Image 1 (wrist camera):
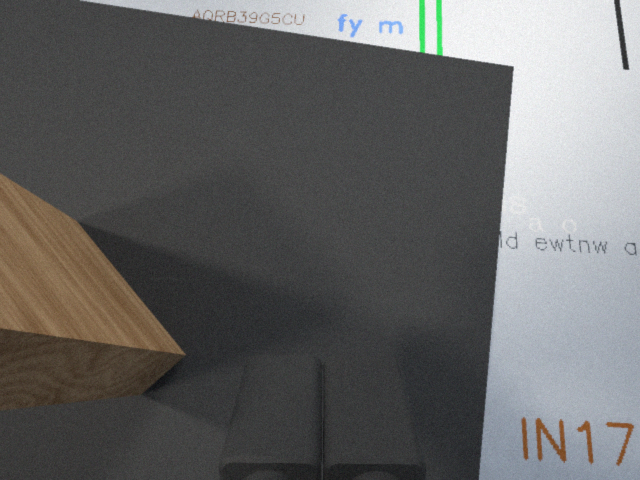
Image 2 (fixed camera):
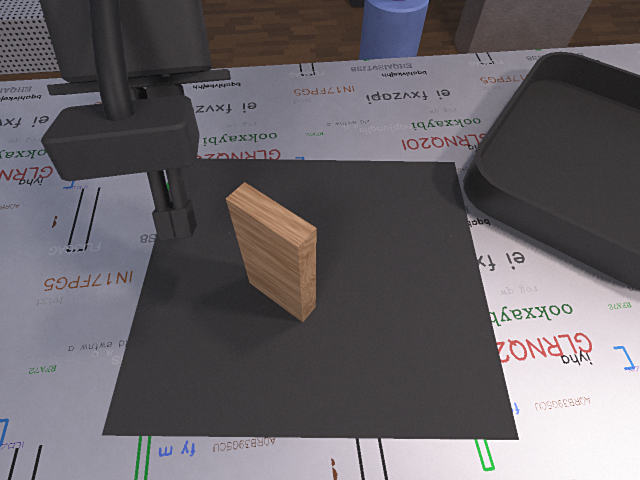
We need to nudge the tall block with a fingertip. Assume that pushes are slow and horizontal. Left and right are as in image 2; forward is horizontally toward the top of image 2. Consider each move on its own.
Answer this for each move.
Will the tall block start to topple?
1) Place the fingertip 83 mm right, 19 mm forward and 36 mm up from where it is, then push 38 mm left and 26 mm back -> Yes.
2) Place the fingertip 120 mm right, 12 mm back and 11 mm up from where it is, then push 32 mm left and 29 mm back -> Yes.
